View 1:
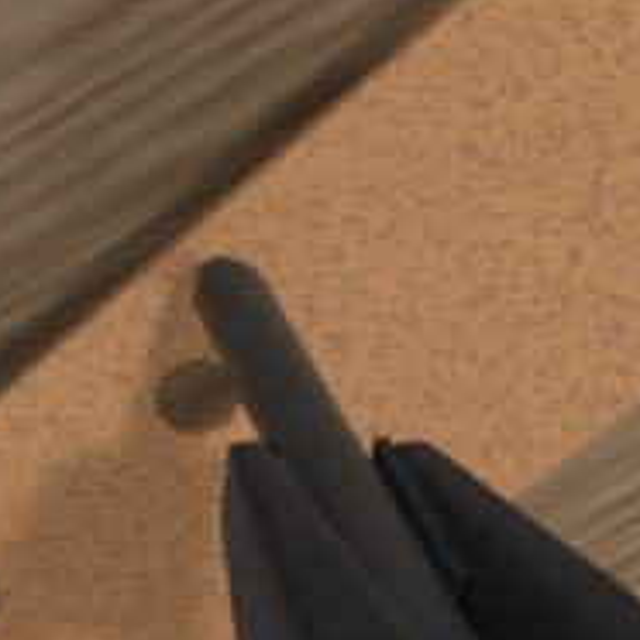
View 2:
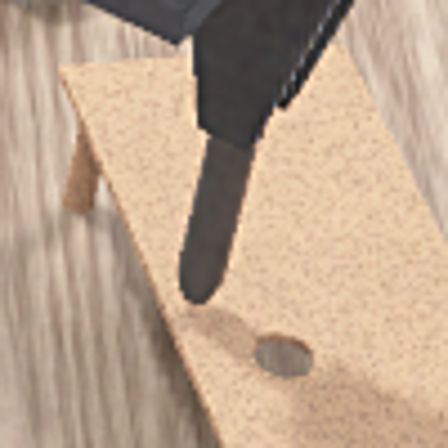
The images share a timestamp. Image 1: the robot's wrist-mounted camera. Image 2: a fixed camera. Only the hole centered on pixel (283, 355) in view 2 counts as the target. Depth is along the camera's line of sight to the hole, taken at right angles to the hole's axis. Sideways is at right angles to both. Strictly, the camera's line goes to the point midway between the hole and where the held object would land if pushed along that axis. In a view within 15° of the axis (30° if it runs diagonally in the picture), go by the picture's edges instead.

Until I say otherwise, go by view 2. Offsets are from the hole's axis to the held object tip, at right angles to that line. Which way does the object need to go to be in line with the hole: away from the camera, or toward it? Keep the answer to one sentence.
It needs to go toward the camera.
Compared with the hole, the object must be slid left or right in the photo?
Right
